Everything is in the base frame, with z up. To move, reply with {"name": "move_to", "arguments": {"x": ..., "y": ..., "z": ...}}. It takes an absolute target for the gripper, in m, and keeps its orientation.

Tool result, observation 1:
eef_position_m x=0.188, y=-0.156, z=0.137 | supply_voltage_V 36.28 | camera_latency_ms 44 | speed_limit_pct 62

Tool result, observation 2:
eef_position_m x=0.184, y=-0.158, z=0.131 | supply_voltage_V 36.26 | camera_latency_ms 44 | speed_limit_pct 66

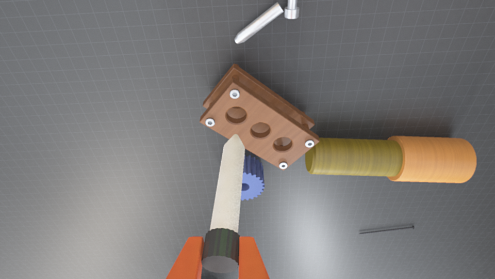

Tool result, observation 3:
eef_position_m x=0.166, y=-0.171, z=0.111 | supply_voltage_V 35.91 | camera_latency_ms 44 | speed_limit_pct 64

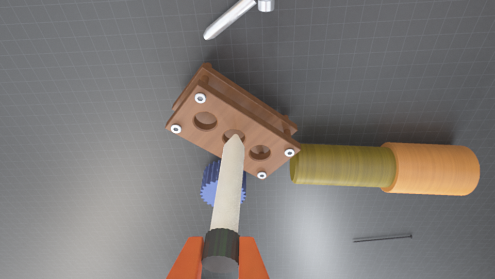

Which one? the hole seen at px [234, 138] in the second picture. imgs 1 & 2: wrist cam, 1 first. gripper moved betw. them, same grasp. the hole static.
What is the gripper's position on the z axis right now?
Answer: 0.111
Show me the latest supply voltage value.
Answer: 35.91 V
